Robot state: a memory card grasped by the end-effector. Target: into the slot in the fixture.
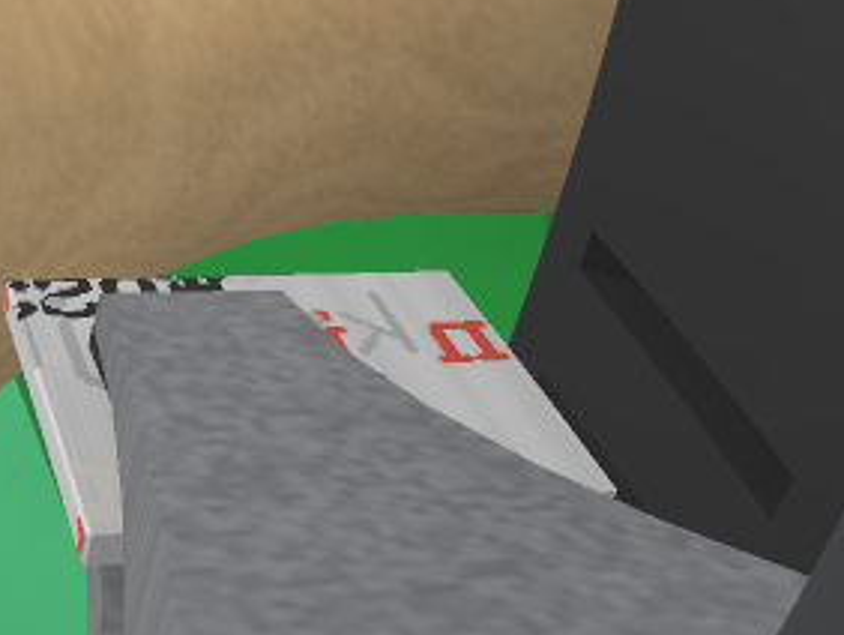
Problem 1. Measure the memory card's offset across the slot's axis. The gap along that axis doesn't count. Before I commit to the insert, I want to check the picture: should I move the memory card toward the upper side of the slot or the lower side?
Move it toward the upper side in the picture.
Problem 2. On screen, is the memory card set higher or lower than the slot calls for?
lower
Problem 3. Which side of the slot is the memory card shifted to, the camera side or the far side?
The far side, 6 mm.
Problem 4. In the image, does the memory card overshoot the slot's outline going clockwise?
No.
